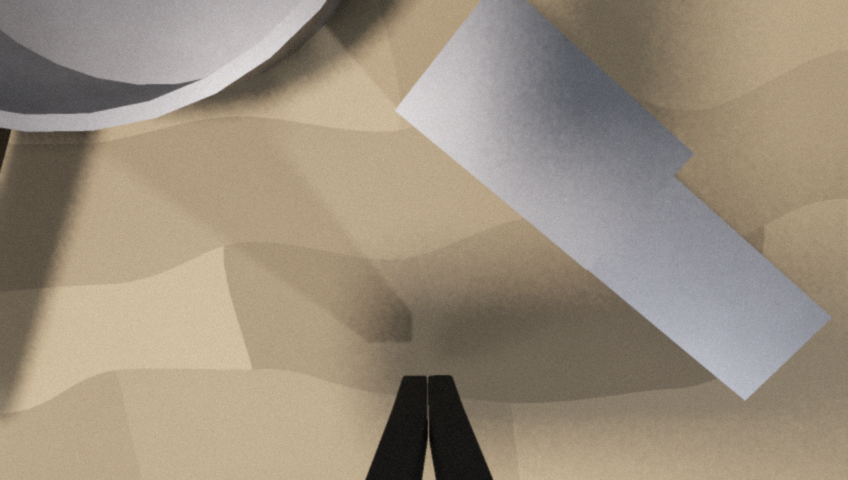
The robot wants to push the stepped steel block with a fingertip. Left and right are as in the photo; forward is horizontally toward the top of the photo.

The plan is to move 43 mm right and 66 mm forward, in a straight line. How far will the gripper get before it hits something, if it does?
About 48 mm

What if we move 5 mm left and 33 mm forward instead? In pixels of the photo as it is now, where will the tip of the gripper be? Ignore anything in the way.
(409, 284)
